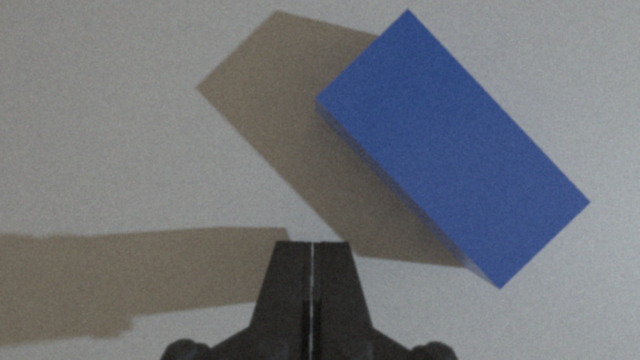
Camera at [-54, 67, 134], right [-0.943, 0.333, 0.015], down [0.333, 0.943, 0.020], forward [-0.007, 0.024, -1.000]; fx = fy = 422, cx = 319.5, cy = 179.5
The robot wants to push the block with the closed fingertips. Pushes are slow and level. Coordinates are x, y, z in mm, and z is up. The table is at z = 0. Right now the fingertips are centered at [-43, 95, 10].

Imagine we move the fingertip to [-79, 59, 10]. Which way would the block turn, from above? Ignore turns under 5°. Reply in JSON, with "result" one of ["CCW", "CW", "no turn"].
{"result": "CW"}

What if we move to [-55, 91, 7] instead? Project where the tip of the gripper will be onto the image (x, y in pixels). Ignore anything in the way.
[342, 244]

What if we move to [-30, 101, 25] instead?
[272, 325]
